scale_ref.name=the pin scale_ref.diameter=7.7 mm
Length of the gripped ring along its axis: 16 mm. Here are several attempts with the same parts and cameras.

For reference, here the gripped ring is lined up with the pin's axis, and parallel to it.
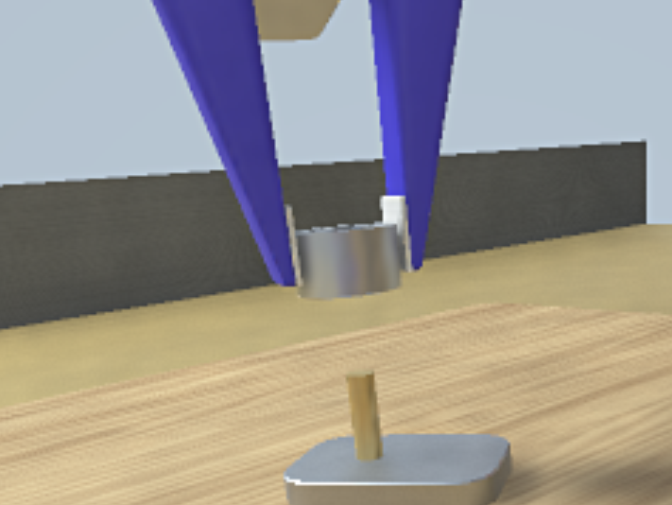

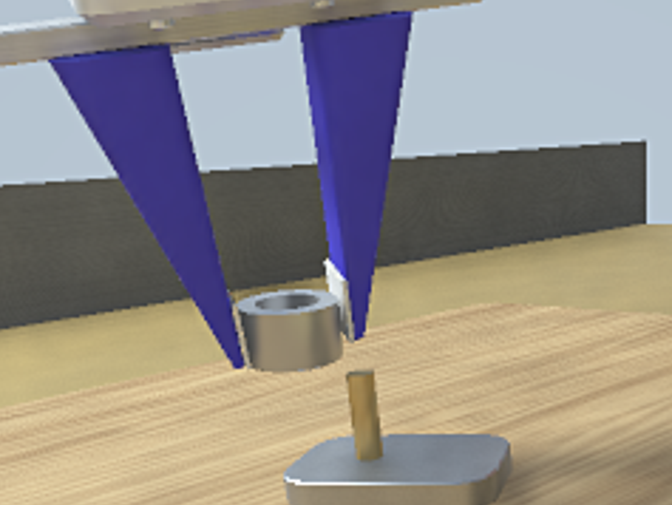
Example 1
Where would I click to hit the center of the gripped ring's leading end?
(294, 357)
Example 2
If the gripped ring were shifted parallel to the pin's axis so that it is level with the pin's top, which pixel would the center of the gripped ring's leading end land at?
(296, 370)

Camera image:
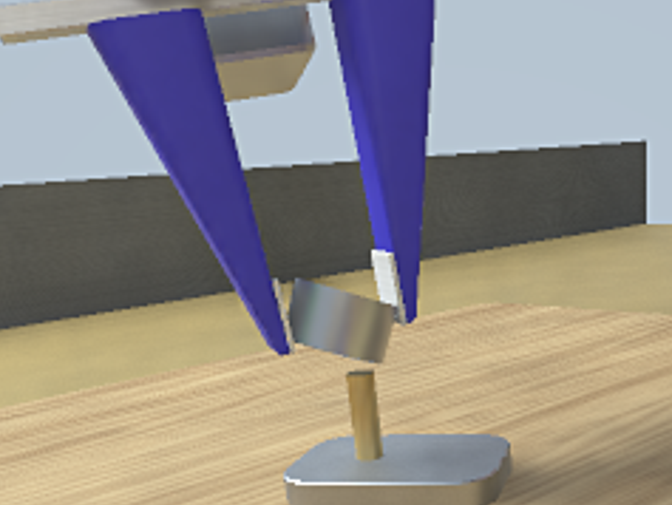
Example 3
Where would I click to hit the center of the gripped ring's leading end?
(333, 350)
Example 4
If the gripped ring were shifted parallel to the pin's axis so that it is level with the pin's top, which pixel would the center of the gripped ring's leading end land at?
(336, 375)

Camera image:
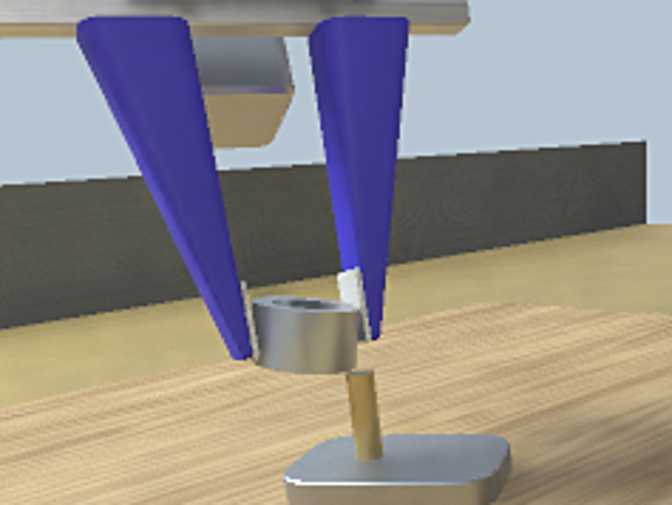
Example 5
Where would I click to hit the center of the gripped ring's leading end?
(304, 364)
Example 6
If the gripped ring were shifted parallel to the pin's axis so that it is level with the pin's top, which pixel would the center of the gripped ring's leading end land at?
(306, 380)

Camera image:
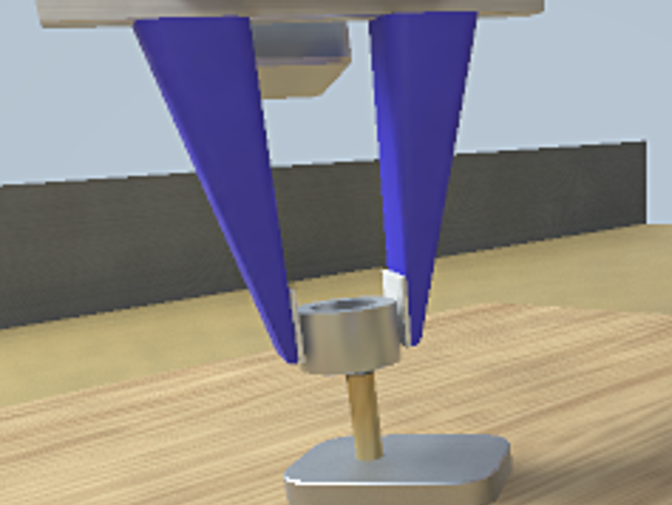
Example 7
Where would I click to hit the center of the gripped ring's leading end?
(351, 363)
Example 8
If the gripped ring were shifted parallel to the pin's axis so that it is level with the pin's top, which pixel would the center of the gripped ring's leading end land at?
(352, 373)

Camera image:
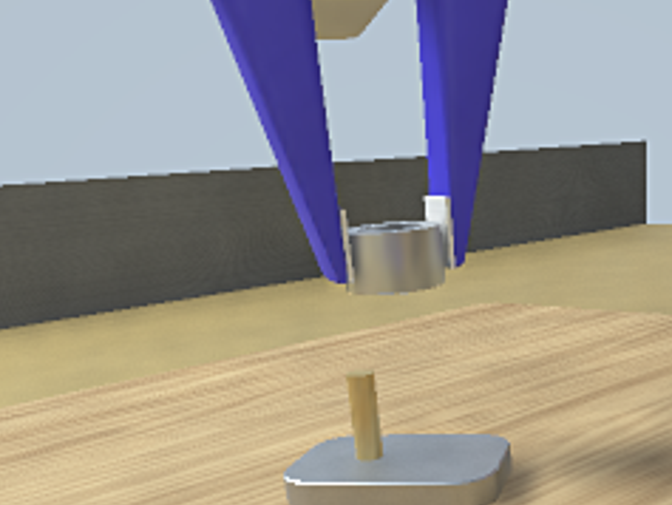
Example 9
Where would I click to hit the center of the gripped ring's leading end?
(396, 286)
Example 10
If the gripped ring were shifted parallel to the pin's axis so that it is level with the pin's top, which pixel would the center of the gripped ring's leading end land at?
(403, 358)

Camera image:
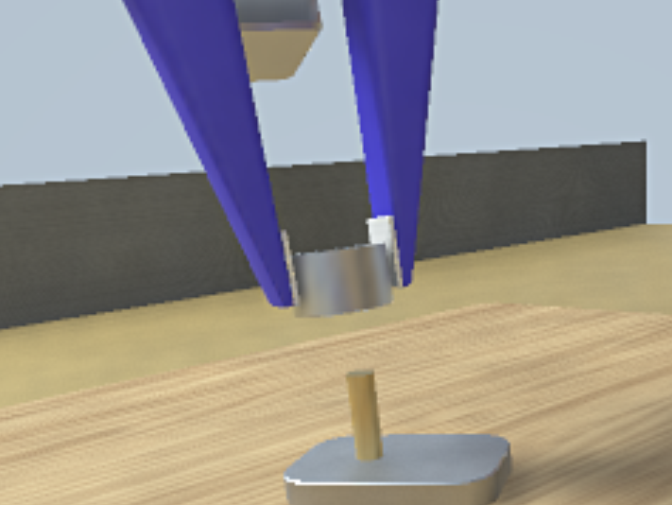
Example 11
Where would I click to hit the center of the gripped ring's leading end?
(344, 309)
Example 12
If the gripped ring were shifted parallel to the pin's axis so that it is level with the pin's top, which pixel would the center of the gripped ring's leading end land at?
(351, 368)
